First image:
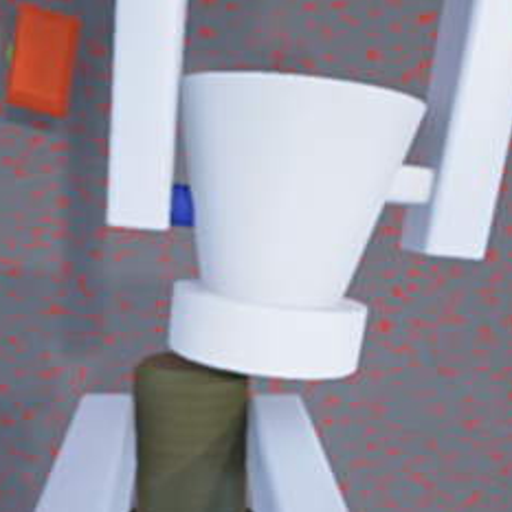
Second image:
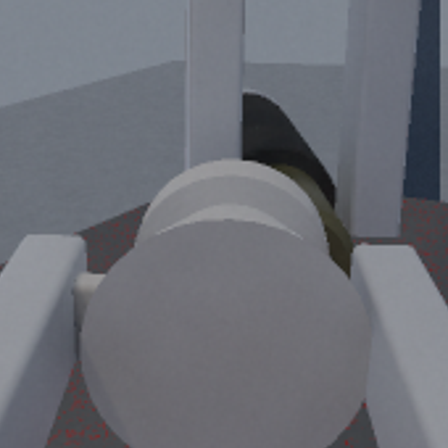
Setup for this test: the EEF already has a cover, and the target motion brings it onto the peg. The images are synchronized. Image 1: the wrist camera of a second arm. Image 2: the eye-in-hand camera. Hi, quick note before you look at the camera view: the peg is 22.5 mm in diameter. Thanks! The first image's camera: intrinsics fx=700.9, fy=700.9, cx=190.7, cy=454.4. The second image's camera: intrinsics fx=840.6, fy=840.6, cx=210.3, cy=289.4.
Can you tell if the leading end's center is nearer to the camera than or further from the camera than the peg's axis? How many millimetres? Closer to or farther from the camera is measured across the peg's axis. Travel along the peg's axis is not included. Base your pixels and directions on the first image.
3.2 mm nearer

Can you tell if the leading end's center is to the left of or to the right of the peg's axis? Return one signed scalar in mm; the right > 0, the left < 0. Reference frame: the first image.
13.1

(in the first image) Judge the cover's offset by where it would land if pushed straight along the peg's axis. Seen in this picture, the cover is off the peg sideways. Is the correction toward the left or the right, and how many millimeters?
Toward the left, 13.1 mm

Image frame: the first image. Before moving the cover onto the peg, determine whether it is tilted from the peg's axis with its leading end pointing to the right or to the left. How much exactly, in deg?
6 deg left

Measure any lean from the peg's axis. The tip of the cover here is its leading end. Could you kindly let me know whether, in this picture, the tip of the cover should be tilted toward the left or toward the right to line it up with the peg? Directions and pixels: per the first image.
The tip should be tilted toward the right.
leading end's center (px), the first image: (261, 354)
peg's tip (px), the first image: (191, 360)
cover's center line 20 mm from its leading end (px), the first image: (277, 241)
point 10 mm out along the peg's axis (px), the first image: (191, 307)
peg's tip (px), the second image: (298, 265)
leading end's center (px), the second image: (231, 250)
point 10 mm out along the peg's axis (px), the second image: (307, 286)
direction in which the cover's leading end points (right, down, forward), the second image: [0.04, -0.39, 0.92]
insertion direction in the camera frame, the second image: [-0.07, -0.39, 0.92]
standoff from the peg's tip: 2.0 mm
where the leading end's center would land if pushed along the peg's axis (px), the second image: (230, 247)
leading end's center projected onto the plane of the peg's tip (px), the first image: (260, 365)
